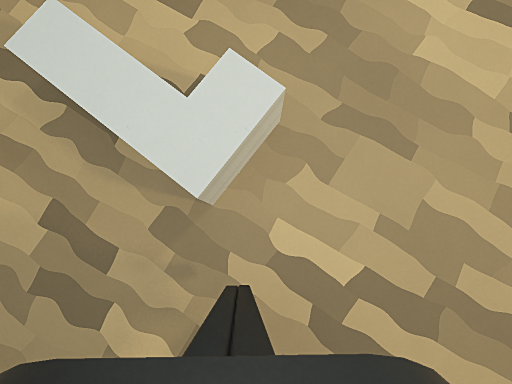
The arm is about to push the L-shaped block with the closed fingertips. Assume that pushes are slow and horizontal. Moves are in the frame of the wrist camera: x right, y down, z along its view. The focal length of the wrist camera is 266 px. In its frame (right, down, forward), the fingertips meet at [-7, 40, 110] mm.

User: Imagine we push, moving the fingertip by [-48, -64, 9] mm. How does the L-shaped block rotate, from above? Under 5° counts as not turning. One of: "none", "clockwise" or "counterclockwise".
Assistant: none
